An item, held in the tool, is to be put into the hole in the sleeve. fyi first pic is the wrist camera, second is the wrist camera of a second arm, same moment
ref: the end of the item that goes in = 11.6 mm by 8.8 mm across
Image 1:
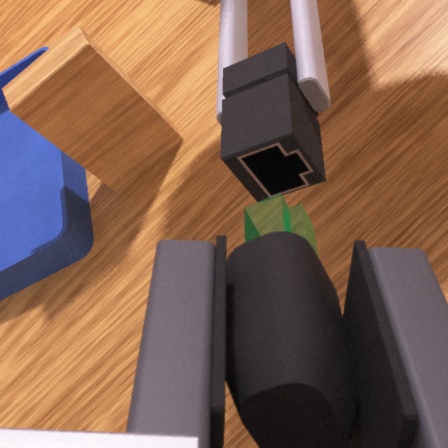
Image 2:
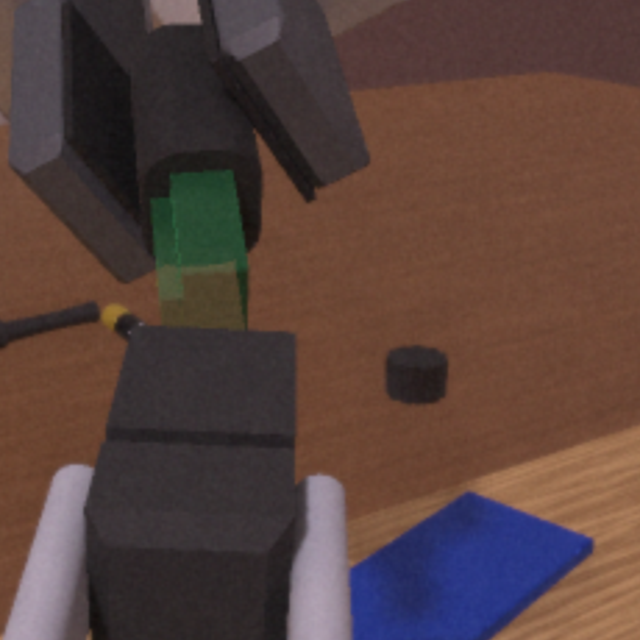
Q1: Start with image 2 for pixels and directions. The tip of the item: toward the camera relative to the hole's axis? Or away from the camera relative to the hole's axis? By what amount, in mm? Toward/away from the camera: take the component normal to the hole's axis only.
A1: toward, 1.3 mm
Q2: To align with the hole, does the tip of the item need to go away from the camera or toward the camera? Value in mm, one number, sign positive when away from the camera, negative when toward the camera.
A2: 1.3
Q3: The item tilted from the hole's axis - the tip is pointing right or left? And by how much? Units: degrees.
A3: right, 11 degrees
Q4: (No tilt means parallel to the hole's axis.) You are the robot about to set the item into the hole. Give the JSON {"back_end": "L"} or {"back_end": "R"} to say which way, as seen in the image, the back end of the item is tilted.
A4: {"back_end": "L"}
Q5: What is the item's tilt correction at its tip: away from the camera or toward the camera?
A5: The tip needs 18° toward the camera.
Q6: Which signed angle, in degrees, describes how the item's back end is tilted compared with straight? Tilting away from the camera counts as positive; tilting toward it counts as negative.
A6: -18°
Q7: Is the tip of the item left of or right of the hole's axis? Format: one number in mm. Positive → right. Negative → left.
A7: -0.9
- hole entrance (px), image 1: x=274, y=171
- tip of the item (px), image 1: x=277, y=225
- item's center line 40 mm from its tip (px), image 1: x=294, y=422
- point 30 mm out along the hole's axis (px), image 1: x=281, y=320
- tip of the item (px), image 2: x=215, y=311
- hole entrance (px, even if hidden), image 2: x=213, y=397
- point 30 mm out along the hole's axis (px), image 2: x=232, y=252
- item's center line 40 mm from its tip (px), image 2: x=183, y=74
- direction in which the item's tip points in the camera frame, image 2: [0.15, 0.73, -0.66]
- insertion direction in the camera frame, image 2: [0.00, 0.48, -0.88]
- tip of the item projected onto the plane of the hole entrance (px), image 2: x=205, y=384
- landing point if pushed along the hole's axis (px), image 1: x=274, y=165
